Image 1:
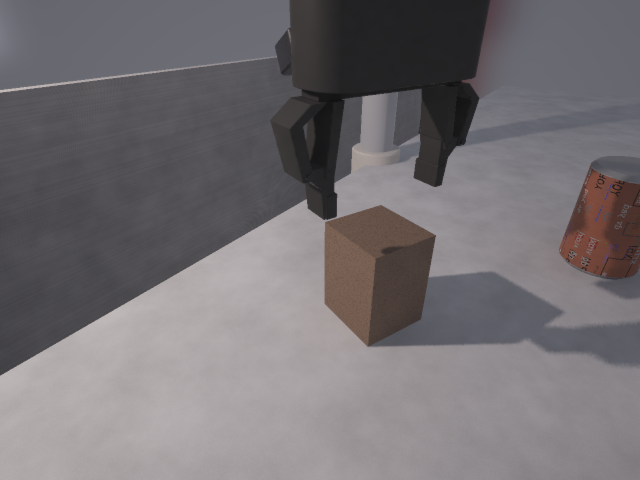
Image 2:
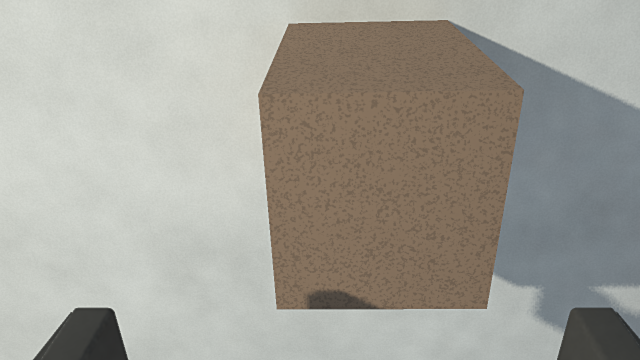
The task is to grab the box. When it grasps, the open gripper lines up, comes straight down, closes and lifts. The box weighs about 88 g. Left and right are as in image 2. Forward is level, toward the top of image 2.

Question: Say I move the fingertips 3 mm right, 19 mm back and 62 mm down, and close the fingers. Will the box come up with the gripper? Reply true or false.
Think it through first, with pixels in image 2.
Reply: Open fingertips: [213, 250] and [481, 248]
Their height above the table: 62 mm
Way in: clear.
The fingers overlap it by 25 mm from their tips.
Width at the pads: 61 mm
Once gripped, the pads press on it head-on.
Weight: about 88 g
Center of mass: [373, 145], 30 mm horizontally from the middle of where it's gripped
The pads can hold that.
Answer: true

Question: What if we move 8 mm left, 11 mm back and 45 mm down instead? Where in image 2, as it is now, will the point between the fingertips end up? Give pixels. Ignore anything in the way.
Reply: [310, 260]

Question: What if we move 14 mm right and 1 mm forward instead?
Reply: [406, 346]

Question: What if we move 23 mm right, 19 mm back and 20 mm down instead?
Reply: [426, 344]

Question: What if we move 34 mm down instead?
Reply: [338, 252]

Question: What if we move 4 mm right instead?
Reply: [360, 349]
